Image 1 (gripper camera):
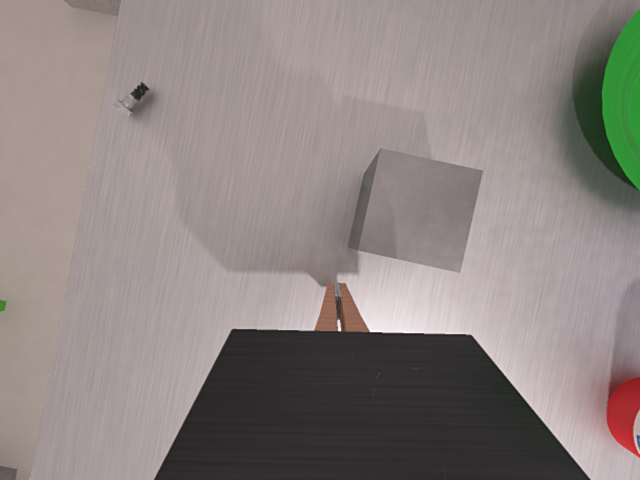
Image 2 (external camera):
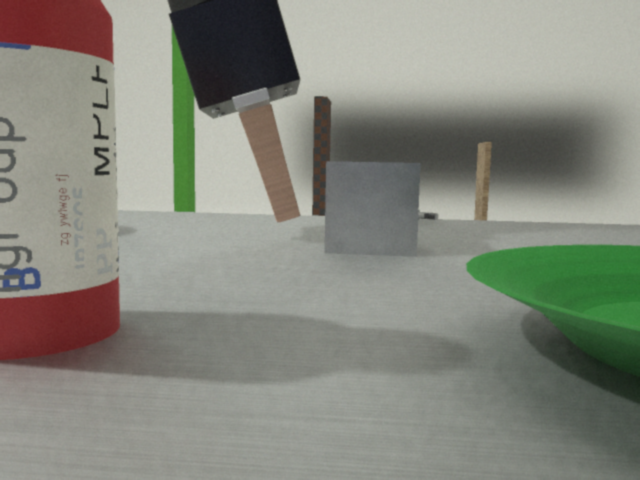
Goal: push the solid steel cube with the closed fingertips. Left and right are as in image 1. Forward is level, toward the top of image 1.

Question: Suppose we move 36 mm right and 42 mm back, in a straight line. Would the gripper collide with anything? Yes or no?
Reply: No
